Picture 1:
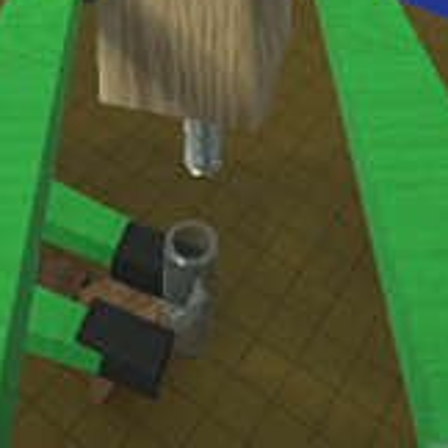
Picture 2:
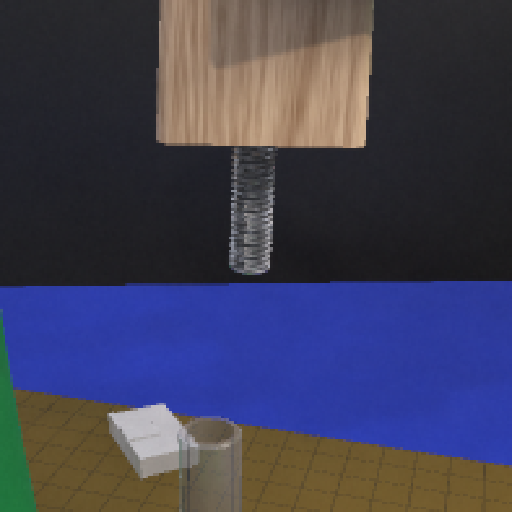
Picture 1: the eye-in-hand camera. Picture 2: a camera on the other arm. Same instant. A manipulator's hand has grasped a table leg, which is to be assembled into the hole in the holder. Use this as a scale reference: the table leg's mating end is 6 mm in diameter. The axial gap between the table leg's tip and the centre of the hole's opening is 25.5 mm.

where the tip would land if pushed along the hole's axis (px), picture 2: (248, 421)
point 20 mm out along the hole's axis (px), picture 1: (197, 157)
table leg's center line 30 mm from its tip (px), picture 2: (259, 44)
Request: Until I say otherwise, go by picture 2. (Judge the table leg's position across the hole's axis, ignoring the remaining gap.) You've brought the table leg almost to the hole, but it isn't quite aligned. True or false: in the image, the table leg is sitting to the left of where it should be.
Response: False
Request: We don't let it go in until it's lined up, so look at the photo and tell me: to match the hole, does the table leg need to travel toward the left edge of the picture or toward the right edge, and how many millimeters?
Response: Toward the left edge, 6 mm
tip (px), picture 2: (249, 267)
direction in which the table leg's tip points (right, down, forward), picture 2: [-0.03, 0.85, 0.52]
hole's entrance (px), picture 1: (191, 241)
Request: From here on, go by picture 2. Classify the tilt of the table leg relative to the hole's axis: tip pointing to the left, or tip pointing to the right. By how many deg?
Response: left, 2 degrees
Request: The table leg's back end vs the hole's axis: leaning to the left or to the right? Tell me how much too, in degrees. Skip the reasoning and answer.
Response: right, 2 degrees
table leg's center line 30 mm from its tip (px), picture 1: (198, 13)
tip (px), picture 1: (203, 162)
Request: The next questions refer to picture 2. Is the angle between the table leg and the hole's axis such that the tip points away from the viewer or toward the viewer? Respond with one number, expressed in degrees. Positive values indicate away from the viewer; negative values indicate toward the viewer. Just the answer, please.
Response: 4
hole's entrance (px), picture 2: (210, 430)
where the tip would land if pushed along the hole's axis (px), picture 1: (195, 272)
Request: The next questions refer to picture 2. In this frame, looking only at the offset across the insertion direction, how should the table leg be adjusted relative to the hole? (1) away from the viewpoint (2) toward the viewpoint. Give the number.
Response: 2
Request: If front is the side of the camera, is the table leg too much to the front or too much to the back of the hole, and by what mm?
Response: Too much to the back, 3 mm.
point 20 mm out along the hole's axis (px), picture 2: (208, 310)
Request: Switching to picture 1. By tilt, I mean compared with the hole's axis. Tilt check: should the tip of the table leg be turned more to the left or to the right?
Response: left
